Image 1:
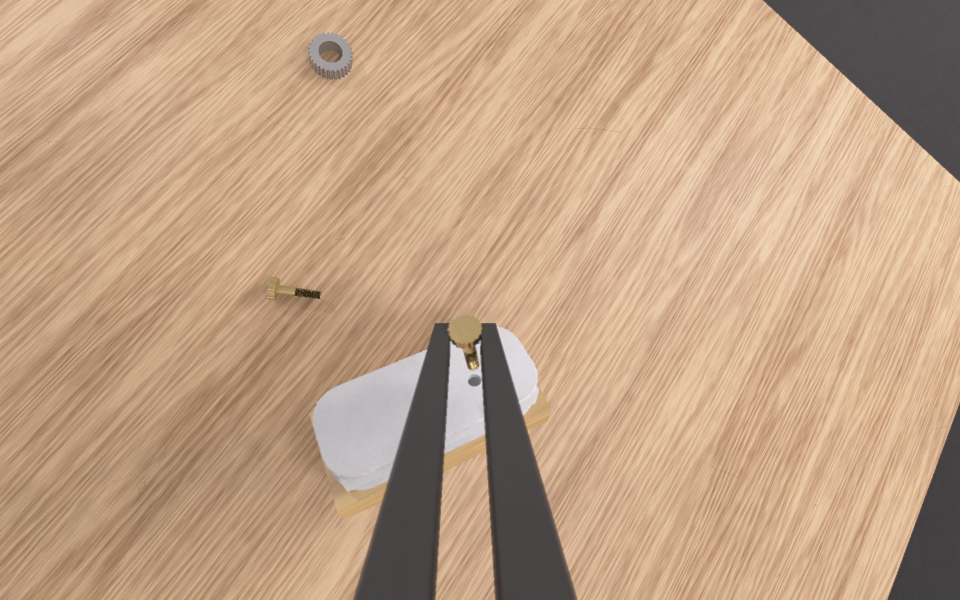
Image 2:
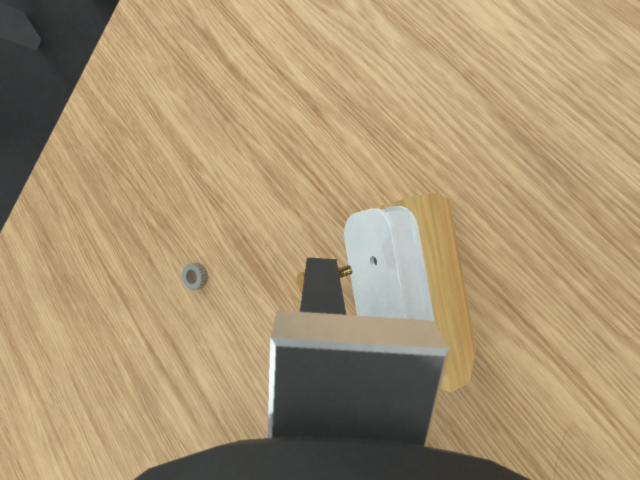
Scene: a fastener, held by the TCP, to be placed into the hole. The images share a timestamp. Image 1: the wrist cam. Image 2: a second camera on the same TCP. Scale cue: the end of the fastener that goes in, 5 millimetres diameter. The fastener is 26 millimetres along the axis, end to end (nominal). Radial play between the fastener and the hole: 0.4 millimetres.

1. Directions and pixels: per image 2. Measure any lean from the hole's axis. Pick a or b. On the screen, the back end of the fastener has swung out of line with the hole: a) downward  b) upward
a

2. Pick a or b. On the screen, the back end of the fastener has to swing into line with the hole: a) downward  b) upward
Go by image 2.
b

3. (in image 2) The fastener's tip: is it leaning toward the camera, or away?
toward

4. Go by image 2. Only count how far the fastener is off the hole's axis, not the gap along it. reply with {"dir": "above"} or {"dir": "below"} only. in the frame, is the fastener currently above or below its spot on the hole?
{"dir": "below"}

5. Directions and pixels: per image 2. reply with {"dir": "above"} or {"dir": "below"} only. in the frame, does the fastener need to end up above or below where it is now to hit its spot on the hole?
{"dir": "above"}

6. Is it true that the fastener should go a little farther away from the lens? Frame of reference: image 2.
Yes

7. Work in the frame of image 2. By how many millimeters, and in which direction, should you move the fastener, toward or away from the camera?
1.2 mm away from the camera
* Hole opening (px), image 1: (474, 380)
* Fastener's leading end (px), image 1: (473, 365)
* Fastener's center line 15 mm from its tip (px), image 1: (468, 345)
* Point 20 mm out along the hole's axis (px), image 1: (475, 356)
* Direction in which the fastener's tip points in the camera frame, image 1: [0.12, 0.61, 0.78]
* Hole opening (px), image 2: (373, 261)
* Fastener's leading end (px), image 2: (349, 269)
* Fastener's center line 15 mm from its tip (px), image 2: (323, 278)
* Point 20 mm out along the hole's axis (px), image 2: (341, 268)
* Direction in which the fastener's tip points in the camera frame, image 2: [0.85, -0.24, 0.47]
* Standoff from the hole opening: 16.3 mm
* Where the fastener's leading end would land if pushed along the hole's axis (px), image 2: (375, 264)
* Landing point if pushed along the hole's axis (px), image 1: (472, 384)

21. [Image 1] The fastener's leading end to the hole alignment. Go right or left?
Right

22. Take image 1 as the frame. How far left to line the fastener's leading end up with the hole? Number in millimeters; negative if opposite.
-0.6
